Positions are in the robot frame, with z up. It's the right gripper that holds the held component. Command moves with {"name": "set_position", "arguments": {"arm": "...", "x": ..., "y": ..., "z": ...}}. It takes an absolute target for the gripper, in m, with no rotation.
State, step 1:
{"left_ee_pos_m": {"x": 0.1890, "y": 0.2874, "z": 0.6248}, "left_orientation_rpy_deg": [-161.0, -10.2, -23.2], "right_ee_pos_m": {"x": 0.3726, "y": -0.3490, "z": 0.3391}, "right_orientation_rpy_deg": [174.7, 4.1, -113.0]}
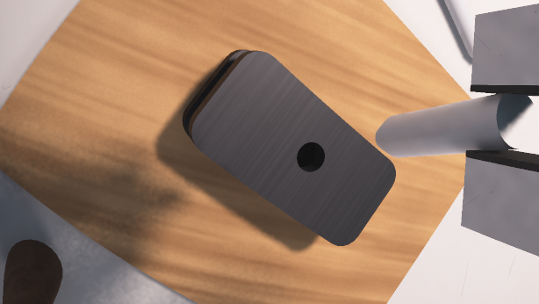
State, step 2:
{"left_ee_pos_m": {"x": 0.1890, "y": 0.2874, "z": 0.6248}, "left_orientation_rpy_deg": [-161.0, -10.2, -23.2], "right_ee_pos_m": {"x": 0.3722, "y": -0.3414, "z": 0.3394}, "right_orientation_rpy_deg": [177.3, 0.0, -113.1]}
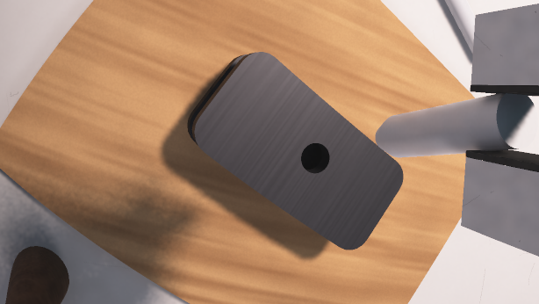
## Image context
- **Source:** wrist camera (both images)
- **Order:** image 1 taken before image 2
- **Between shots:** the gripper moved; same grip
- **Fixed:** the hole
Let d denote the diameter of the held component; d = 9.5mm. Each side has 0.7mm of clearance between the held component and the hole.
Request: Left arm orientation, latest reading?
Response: [-161.0, -10.2, -23.2]
